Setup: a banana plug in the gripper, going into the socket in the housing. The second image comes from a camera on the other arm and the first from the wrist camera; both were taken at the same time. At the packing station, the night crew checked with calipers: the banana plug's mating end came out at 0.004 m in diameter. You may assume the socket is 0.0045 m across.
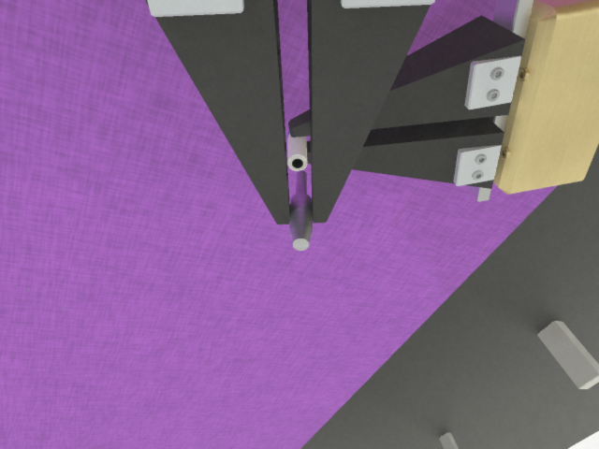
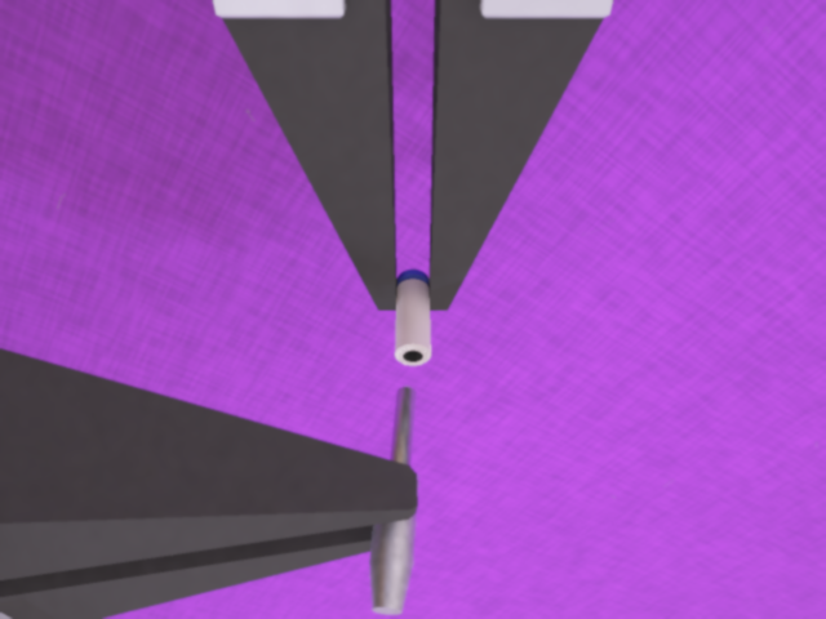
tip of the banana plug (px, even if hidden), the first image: [301, 174]
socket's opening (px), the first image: [297, 163]
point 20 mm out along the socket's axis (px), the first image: [298, 194]
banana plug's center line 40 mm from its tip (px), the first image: [300, 244]
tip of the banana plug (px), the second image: [406, 389]
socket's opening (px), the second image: [413, 356]
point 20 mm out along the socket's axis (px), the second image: [413, 441]
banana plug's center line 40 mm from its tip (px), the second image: [386, 610]
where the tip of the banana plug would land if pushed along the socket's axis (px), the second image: [407, 351]
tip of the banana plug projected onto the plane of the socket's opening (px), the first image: [301, 160]

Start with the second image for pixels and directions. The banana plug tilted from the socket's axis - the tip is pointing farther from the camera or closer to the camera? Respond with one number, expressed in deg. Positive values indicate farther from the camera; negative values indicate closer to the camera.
-1

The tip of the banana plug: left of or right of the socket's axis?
left

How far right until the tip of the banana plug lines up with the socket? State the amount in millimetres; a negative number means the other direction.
+1

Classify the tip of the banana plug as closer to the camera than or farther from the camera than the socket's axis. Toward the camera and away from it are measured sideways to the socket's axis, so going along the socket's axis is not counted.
closer

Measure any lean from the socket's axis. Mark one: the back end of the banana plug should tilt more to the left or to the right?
right

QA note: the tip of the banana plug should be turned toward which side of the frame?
Left
